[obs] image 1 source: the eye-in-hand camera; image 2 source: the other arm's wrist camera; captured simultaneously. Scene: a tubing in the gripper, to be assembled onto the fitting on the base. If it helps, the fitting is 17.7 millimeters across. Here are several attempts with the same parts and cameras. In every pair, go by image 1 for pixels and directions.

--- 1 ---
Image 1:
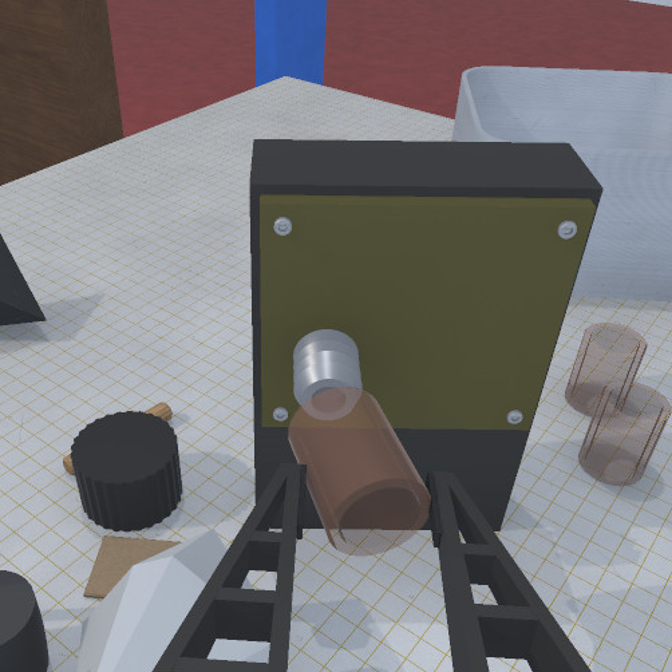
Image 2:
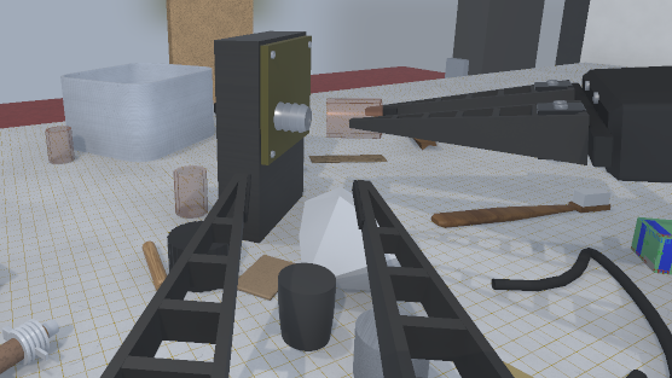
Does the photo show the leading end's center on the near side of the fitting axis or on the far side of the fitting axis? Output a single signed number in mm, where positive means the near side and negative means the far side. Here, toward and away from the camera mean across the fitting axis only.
1.3
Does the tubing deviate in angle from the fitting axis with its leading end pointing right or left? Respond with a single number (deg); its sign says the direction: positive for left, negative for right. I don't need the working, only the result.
15
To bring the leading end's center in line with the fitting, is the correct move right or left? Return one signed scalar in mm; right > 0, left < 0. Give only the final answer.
-1.0
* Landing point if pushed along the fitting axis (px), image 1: (332, 395)
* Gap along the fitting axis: 10.8 mm

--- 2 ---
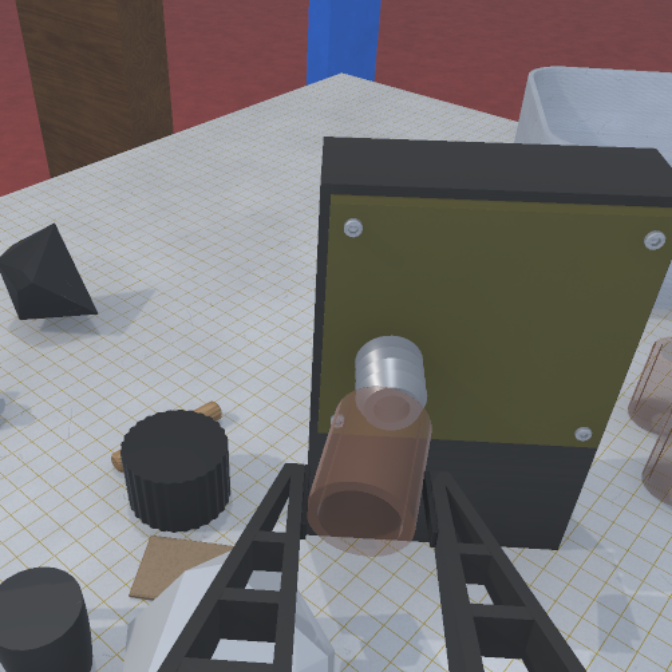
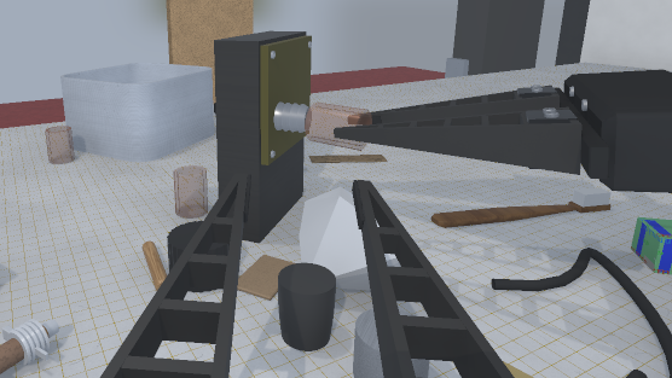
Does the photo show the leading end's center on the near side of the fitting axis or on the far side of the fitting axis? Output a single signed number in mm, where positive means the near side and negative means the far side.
-0.4
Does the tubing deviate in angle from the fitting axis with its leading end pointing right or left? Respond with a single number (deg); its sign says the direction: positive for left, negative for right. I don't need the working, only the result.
-11
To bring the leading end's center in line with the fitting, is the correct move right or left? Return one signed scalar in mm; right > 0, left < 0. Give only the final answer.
2.4
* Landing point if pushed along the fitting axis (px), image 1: (382, 411)
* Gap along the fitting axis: 4.4 mm

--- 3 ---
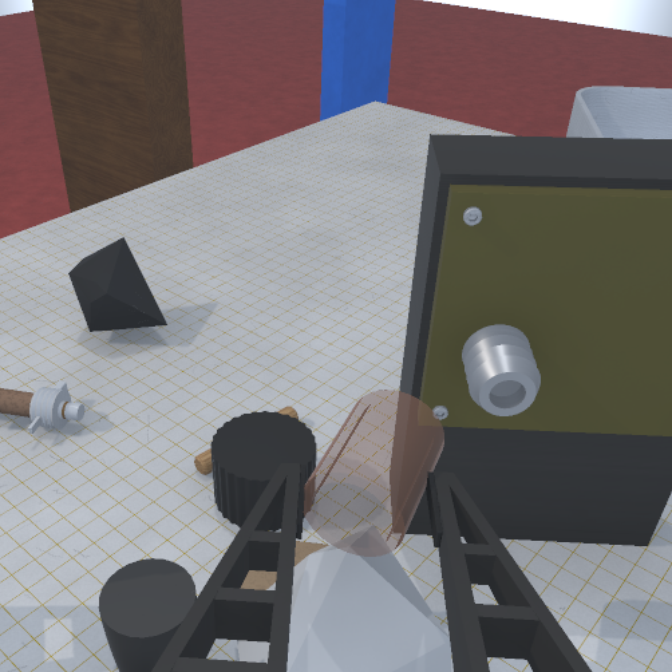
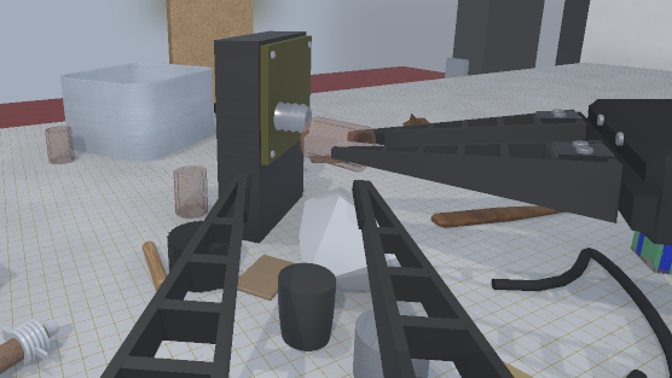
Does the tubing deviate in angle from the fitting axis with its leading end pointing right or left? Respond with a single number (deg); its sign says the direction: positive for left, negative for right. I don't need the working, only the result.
-20
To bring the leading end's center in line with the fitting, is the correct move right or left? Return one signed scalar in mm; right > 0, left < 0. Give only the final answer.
27.3
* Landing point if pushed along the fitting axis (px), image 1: (394, 398)
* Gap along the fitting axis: 12.1 mm
